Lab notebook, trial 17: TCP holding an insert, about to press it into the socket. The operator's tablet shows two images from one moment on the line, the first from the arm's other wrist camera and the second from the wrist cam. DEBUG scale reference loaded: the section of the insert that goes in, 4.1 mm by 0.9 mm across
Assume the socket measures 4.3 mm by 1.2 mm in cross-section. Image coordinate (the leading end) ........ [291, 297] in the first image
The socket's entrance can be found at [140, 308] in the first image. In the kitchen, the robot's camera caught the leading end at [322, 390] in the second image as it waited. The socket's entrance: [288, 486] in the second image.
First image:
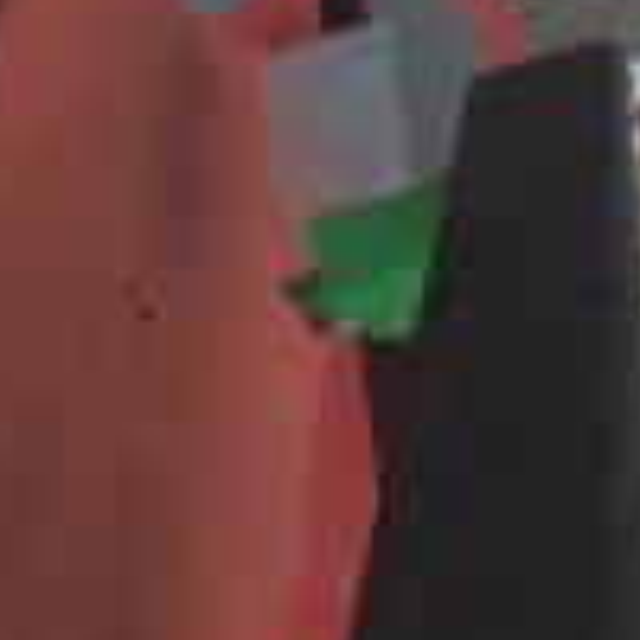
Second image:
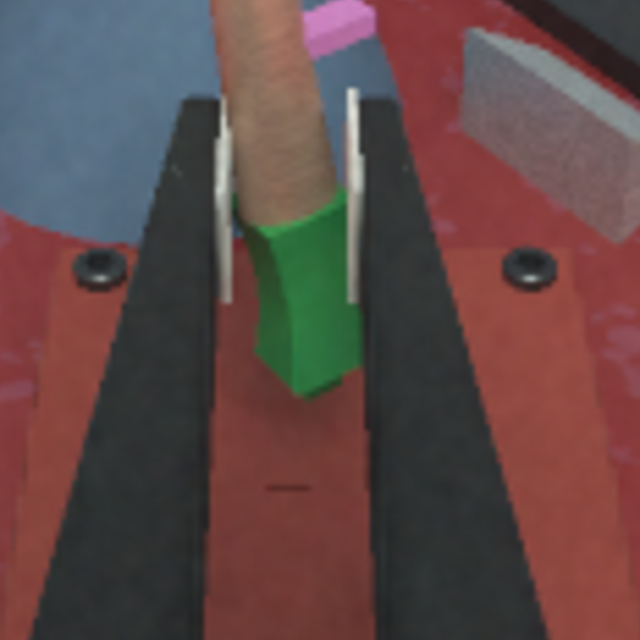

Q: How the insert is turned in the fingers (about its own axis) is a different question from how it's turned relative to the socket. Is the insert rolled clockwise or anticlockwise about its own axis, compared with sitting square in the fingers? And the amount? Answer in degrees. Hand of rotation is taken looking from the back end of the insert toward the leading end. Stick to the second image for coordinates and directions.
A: Unclear from this view: probably between 18° anticlockwise and 63° anticlockwise. A closer look or another angle would help.
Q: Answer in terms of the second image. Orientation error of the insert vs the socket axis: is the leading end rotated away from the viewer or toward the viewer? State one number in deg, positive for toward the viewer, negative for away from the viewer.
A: 1
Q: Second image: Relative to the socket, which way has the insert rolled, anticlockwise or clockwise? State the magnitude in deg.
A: Can't tell exactly from this view: probably between 6° anticlockwise and 51° anticlockwise. I'd look again from closer, or from another side.
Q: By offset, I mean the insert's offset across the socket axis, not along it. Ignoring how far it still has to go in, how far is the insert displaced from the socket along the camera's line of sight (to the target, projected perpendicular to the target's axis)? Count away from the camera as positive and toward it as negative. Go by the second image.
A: +1 mm
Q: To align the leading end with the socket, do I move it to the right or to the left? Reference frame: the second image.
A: left
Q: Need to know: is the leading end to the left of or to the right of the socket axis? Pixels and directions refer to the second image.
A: right
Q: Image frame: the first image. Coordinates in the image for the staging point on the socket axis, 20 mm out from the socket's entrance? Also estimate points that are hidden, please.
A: [377, 248]
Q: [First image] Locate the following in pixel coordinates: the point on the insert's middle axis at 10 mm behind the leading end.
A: [403, 251]
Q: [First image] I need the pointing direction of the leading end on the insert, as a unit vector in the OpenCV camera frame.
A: [-0.90, 0.38, 0.21]
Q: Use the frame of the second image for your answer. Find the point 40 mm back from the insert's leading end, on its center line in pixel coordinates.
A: [258, 25]
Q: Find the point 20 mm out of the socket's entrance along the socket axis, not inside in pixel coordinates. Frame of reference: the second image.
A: [288, 329]
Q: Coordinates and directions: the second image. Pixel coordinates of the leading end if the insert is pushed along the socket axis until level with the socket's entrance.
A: [321, 477]
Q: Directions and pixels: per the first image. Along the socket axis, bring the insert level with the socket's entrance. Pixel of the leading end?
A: [159, 330]
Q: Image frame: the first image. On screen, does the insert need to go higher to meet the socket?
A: Yes
